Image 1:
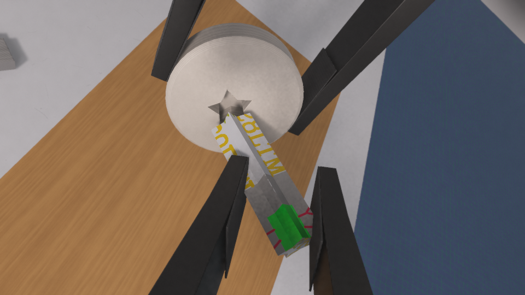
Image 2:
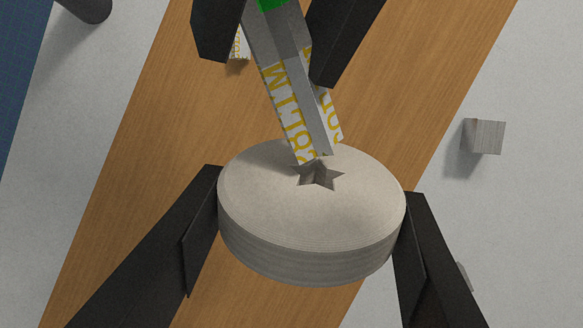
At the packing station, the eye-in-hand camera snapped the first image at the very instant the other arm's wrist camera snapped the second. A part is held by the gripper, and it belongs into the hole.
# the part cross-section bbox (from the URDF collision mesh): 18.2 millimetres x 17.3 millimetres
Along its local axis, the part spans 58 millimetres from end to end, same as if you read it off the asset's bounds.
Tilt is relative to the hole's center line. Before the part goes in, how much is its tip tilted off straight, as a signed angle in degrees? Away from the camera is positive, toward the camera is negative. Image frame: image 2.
-2°
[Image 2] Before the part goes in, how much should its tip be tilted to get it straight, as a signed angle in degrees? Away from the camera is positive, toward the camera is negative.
+2°
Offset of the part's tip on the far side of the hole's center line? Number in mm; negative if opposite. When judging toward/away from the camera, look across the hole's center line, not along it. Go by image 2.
+2
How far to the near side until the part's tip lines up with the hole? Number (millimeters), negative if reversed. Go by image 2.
+2
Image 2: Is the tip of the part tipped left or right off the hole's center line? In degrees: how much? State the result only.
Right, 25°
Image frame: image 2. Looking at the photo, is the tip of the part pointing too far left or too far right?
It's pointing too far right.
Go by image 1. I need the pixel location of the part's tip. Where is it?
(231, 125)
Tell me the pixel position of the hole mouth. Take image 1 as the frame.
(230, 110)
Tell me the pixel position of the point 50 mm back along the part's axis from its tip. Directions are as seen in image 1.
(289, 225)
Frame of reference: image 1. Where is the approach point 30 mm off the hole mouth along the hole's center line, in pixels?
(235, 155)
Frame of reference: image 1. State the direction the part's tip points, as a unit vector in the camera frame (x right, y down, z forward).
[-0.46, -0.75, 0.47]
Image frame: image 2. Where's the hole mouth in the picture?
(316, 173)
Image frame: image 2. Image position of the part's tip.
(317, 149)
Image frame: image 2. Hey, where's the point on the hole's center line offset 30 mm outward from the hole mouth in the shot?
(328, 87)
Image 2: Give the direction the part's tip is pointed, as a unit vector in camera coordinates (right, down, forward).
[0.34, 0.84, 0.42]
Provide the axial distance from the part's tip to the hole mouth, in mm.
8 mm
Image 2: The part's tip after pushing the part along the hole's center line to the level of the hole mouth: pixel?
(314, 169)
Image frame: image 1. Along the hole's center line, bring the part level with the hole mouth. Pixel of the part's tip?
(230, 114)
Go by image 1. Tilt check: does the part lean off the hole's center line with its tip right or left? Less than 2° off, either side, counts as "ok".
Left
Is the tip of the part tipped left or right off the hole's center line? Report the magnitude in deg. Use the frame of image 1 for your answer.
Left, 19°
